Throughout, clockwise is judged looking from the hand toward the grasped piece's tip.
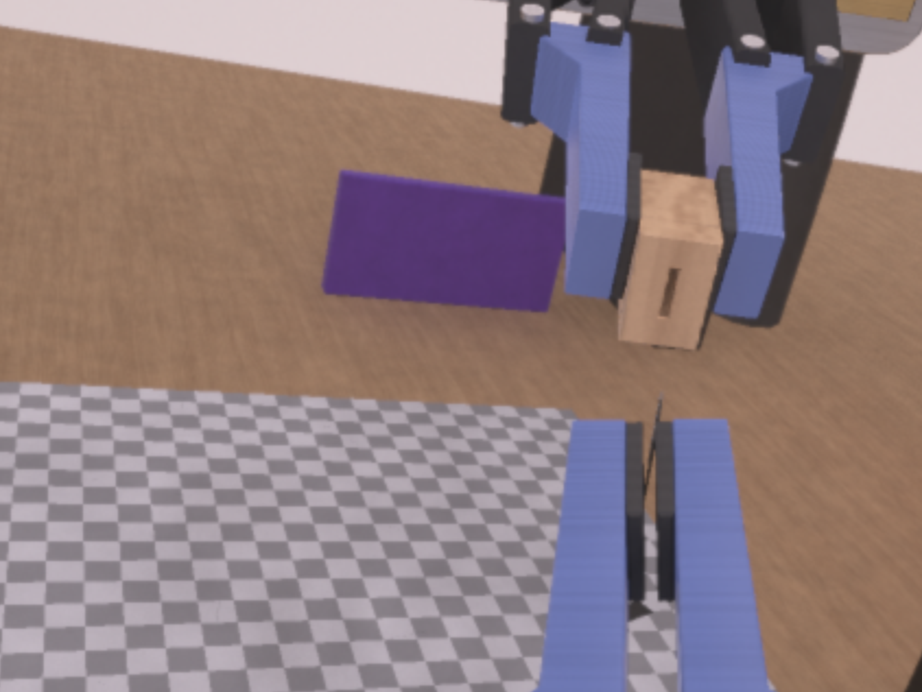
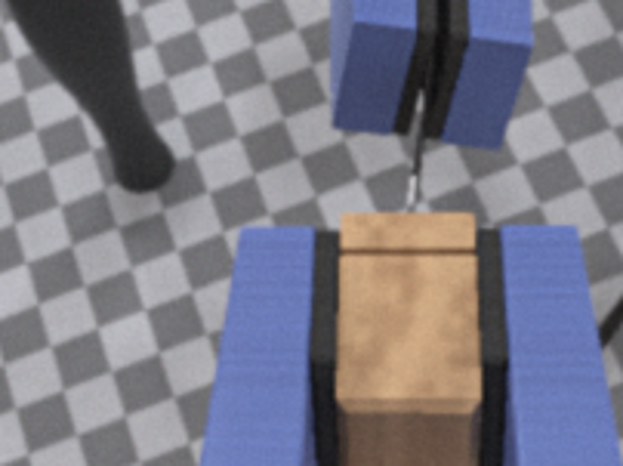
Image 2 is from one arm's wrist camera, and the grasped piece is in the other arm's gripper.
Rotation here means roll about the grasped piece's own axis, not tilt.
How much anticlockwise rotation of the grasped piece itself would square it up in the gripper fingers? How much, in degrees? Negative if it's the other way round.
11
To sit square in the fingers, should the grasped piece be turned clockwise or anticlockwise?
Anticlockwise
